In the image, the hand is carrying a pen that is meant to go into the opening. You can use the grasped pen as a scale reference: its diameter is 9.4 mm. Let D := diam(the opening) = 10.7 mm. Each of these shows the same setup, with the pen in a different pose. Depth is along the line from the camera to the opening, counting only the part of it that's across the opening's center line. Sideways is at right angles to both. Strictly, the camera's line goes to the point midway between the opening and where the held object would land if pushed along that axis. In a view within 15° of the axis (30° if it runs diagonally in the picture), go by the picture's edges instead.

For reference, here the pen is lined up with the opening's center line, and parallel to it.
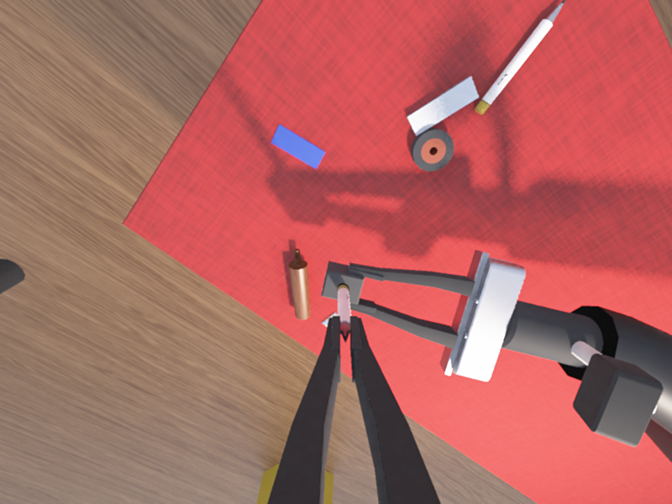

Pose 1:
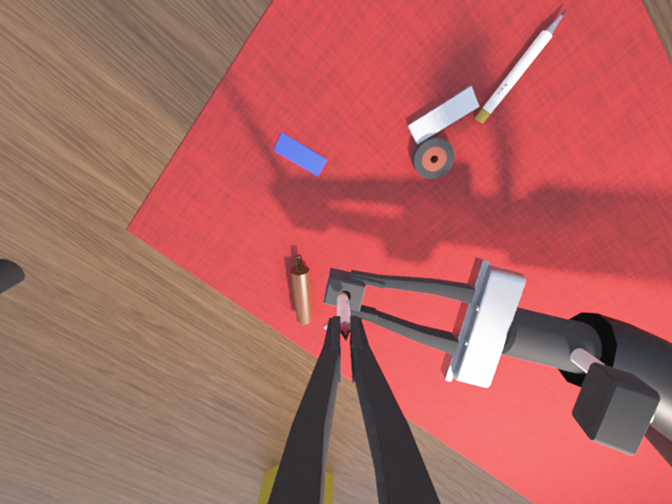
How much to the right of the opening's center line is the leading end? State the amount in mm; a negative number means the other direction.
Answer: -2.4
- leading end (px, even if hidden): [342, 296]
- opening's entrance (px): [344, 296]

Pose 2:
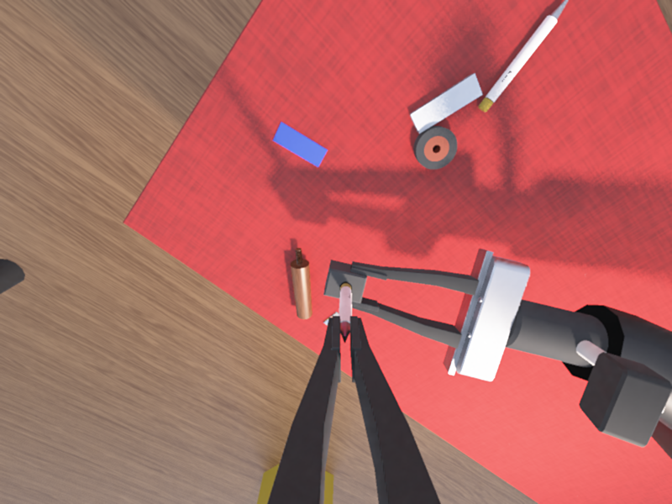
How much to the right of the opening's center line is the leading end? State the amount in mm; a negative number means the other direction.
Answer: 0.2
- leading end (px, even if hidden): [345, 288]
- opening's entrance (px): [345, 287]

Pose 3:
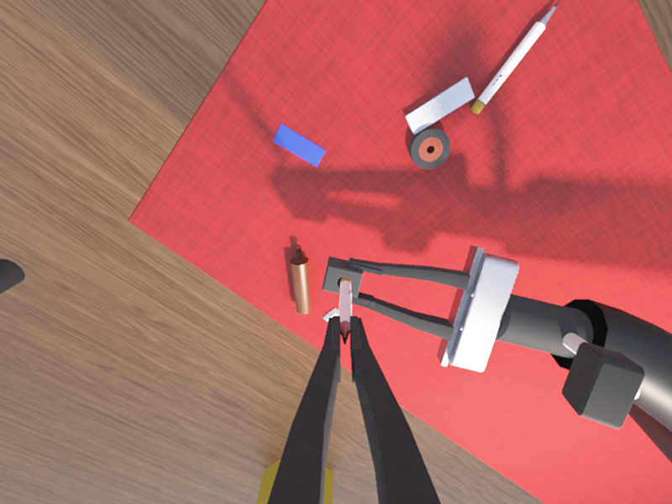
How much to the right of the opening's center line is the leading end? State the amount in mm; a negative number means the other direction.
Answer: 2.6
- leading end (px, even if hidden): [345, 281]
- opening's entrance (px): [342, 282]

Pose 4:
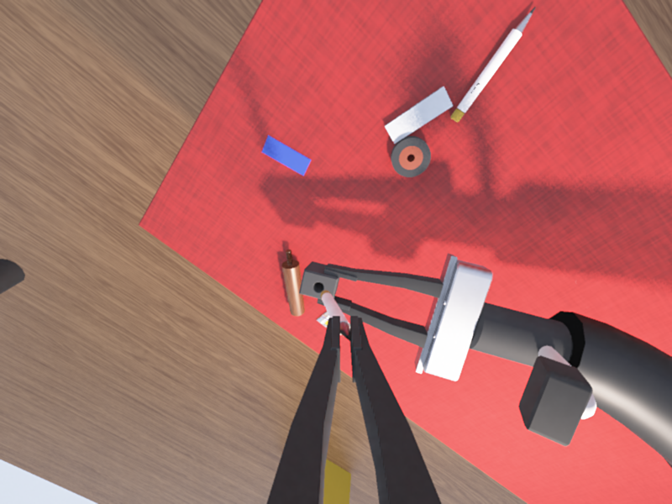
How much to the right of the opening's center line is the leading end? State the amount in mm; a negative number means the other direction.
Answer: 9.0
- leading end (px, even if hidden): [325, 295]
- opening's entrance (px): [318, 287]

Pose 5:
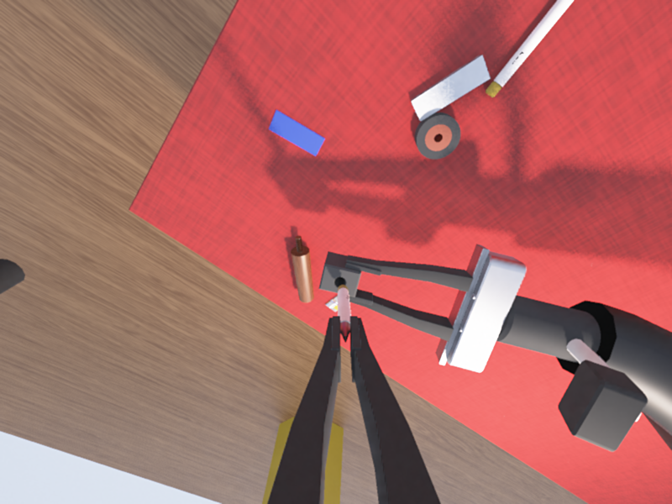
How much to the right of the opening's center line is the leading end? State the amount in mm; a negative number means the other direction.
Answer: 3.2
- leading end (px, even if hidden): [343, 289]
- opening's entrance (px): [340, 282]
